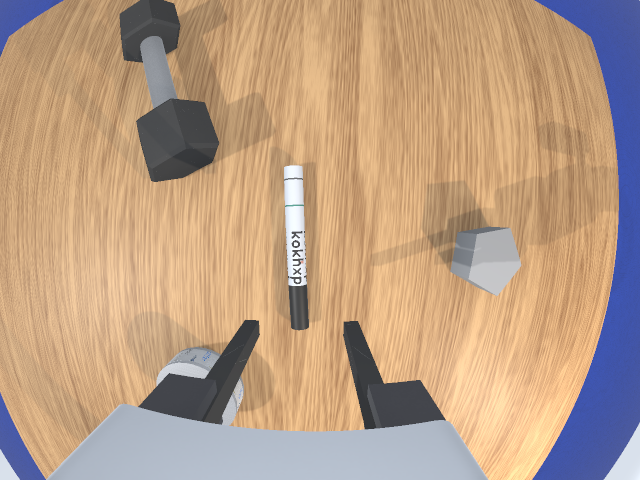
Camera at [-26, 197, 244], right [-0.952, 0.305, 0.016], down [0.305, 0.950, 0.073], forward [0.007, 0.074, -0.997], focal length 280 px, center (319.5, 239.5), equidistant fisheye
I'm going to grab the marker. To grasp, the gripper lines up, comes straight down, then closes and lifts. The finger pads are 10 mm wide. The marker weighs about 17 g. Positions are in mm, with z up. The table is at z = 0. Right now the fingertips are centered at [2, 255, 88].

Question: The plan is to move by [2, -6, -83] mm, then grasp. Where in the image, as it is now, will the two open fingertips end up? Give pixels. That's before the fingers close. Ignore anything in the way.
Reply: [273, 286] and [330, 287]

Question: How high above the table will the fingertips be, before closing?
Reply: 6 mm

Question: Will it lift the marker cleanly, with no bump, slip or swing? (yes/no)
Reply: yes
